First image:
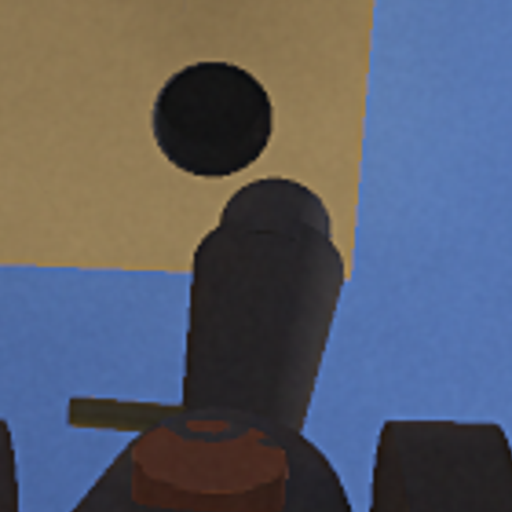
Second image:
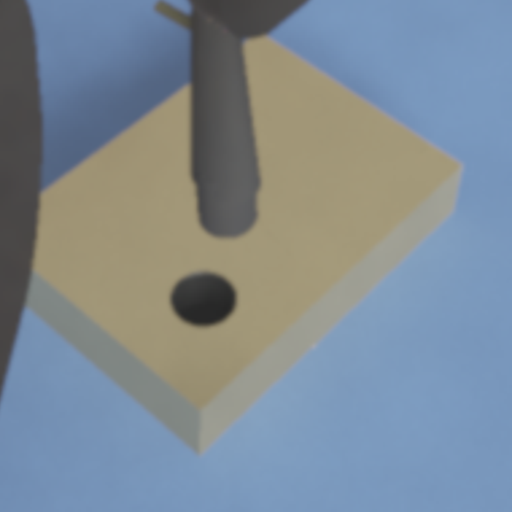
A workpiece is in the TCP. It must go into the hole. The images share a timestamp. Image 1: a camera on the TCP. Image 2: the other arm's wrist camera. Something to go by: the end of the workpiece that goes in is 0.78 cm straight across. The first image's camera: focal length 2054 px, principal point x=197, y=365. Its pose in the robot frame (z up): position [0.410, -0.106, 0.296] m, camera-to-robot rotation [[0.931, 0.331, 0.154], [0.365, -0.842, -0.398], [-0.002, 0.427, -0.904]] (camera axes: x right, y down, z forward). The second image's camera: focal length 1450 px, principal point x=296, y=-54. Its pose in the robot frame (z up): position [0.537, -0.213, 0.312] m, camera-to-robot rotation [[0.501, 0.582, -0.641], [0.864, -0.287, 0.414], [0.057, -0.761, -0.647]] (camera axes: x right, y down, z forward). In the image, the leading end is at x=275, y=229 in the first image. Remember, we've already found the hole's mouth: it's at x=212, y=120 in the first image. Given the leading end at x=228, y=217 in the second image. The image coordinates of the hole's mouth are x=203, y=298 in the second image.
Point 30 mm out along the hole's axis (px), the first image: x=214, y=266
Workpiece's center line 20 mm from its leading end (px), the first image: x=254, y=349
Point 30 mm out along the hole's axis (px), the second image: x=207, y=155
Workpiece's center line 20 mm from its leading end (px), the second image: x=220, y=103
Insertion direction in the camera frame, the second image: [-0.06, 0.76, 0.65]
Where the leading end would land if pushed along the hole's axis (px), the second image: x=223, y=318
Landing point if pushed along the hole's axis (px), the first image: x=266, y=127

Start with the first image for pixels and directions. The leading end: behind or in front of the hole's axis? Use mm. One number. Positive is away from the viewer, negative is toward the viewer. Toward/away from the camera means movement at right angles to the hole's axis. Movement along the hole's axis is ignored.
+0.8

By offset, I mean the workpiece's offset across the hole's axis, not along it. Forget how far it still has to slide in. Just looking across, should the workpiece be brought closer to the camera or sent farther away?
closer

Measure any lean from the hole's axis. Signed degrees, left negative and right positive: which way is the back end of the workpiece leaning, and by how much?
-6°

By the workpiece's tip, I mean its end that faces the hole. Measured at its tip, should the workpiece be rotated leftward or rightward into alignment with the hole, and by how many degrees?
Leftward, 6°
